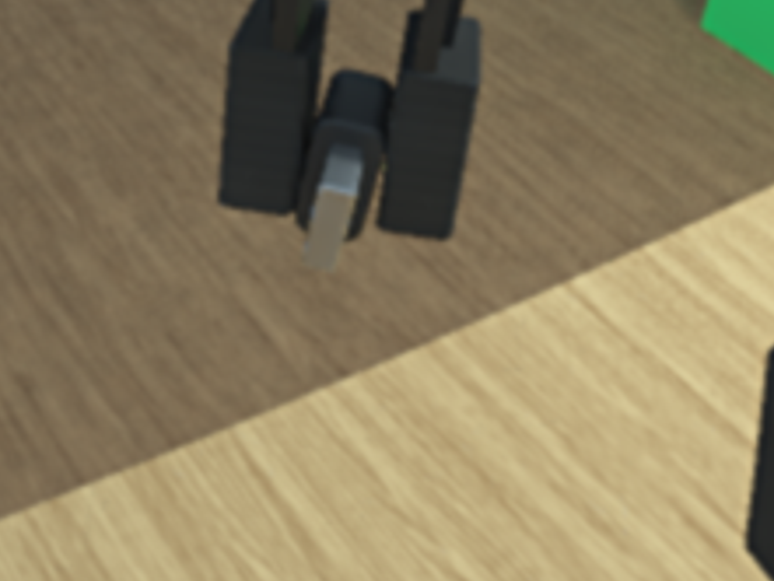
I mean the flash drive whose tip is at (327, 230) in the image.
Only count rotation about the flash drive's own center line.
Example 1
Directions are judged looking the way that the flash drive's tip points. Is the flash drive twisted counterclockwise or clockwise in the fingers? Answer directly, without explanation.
Counterclockwise
